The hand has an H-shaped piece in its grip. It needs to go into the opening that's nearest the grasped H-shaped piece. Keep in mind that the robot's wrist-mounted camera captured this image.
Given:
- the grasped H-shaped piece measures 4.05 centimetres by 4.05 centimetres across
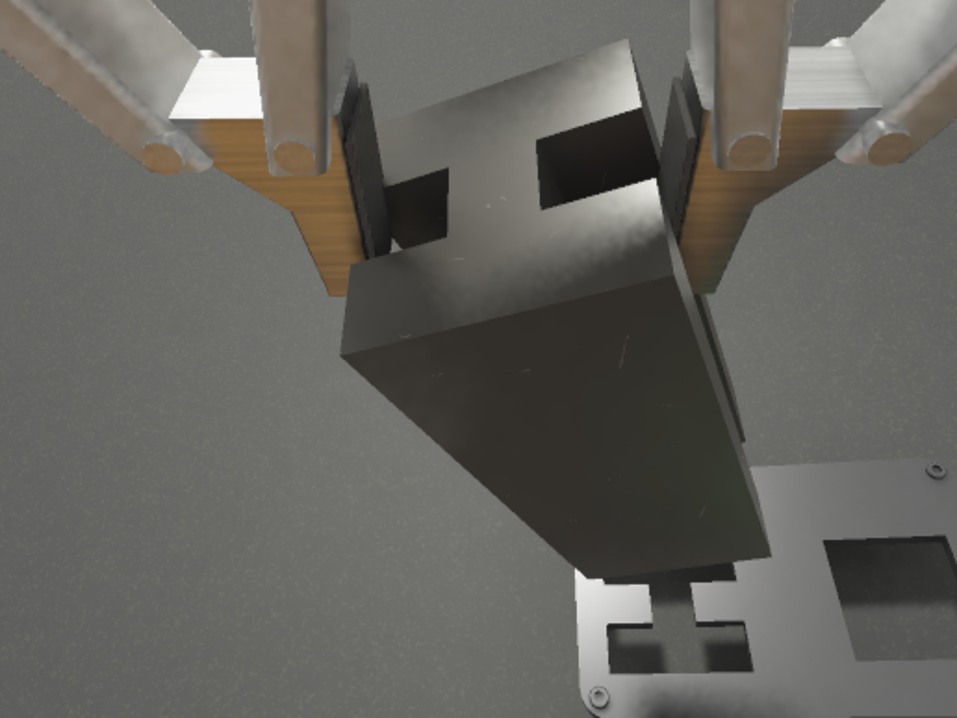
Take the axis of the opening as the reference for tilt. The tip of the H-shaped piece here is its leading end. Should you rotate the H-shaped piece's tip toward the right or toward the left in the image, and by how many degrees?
Toward the left, 11°

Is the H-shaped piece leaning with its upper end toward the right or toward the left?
Its upper end is leaning toward the left.

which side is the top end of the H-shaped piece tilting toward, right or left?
left

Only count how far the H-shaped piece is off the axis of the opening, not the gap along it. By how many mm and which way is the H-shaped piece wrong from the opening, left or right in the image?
2 mm left

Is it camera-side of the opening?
Yes.

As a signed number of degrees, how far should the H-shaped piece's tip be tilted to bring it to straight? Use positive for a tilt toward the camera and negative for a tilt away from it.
+10°
